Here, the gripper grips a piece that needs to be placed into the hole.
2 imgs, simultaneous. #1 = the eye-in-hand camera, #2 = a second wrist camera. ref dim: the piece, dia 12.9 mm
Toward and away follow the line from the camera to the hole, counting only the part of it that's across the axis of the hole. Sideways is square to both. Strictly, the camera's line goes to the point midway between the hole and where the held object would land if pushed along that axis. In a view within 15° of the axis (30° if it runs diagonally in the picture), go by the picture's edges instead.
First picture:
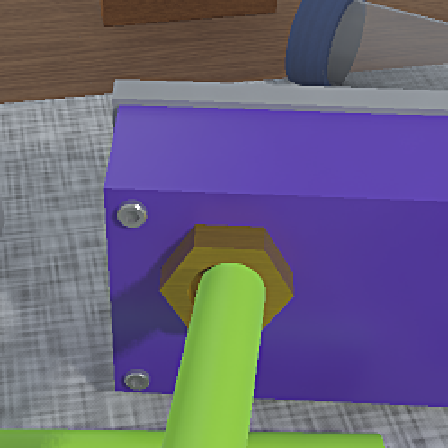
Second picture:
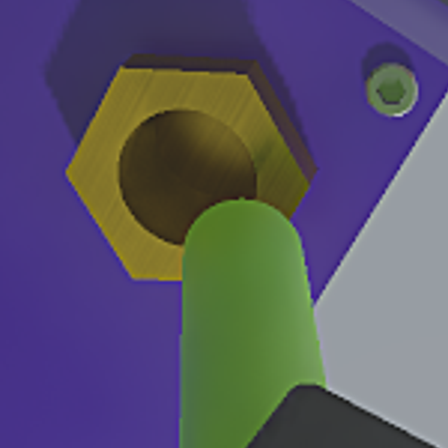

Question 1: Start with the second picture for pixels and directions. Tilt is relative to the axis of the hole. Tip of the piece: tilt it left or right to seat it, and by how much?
Right by 9°
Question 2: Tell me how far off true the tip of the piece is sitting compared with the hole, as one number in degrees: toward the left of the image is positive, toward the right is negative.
9°
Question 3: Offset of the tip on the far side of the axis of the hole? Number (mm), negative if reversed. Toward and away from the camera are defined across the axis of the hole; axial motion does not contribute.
0.8
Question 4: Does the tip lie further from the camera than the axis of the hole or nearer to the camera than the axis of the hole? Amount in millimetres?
further, 0.8 mm
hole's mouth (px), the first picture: [226, 293]
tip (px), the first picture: [231, 292]
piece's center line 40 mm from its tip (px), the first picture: [207, 429]
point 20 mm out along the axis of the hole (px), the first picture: [224, 364]
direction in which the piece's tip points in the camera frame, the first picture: [0.15, -0.59, 0.79]
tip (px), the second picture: [243, 257]
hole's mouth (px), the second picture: [187, 179]
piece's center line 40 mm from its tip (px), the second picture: [255, 409]
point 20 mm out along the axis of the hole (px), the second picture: [150, 234]
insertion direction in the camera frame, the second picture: [0.04, -0.49, 0.87]
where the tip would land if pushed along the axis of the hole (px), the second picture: [256, 230]
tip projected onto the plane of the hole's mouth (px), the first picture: [232, 258]
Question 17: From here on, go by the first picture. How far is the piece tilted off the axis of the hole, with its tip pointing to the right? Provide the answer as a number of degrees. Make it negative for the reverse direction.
5
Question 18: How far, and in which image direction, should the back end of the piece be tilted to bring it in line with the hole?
5° to the right
